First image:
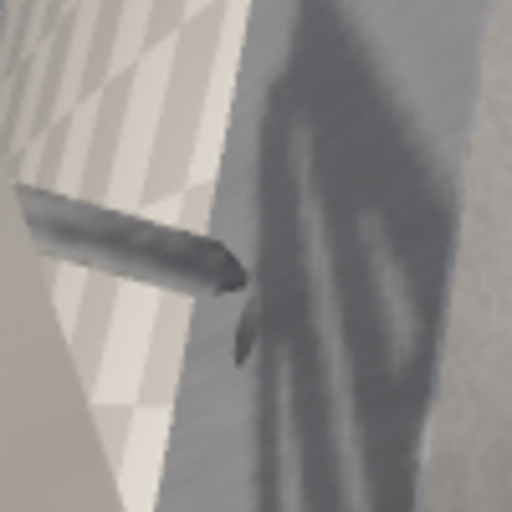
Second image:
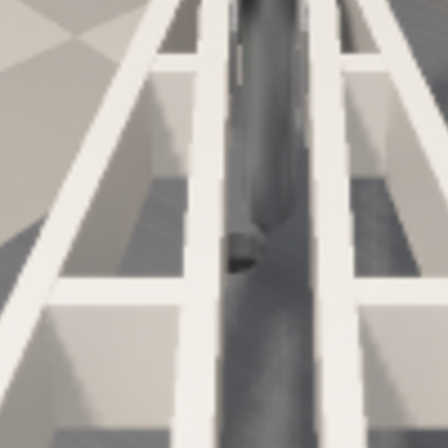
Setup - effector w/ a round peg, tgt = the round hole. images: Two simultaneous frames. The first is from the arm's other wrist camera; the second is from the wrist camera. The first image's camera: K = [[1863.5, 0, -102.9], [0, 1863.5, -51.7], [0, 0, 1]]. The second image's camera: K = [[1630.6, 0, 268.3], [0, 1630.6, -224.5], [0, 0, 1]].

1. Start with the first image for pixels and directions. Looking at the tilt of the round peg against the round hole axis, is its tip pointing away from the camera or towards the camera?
away
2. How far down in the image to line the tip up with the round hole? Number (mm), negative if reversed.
4.1
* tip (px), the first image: (245, 280)
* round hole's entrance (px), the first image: (247, 329)
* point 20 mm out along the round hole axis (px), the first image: (31, 268)
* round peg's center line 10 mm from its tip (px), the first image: (140, 250)
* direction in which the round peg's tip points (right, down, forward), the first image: [0.94, 0.29, 0.15]
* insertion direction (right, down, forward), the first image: [0.96, 0.28, 0.03]
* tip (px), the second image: (268, 230)
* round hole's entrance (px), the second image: (233, 252)
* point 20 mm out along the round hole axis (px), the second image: (217, 92)
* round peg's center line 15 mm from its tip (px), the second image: (268, 119)
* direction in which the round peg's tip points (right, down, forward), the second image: [0.00, 0.89, 0.46]
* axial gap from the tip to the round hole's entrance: 1.5 mm
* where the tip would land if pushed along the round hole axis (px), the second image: (269, 241)
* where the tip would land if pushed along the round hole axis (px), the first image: (261, 284)
